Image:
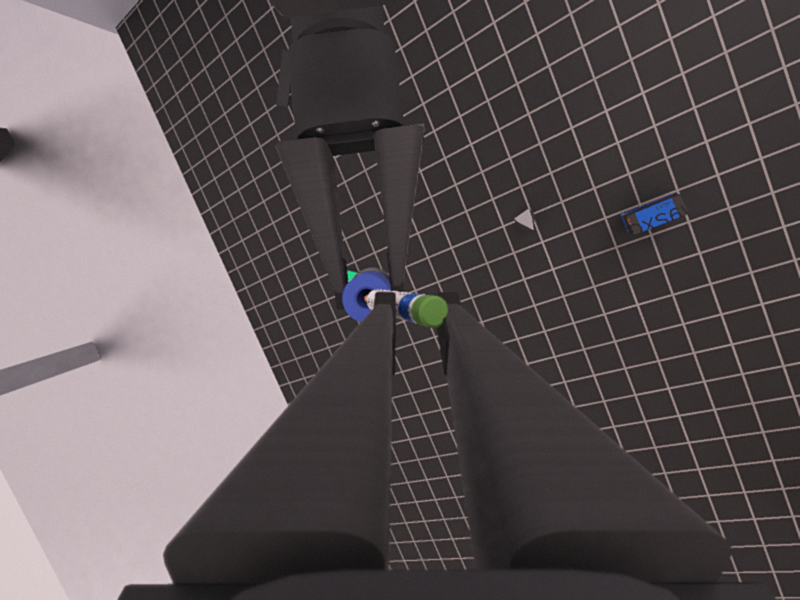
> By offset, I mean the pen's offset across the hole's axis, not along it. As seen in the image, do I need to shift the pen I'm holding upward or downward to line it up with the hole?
downward
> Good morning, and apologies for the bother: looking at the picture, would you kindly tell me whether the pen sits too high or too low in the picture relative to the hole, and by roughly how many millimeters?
Too high, by 2.0 mm
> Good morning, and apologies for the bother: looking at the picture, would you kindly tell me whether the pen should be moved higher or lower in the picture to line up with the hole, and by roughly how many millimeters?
Lower, by 2.0 mm
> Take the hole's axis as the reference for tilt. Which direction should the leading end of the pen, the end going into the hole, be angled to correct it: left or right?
right
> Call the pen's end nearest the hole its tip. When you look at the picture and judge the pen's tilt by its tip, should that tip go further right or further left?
The tip should go further right.
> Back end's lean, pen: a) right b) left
a
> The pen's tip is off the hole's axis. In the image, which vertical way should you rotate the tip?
Up
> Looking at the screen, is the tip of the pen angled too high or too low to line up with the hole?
Too low
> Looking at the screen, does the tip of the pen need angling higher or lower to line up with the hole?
Higher
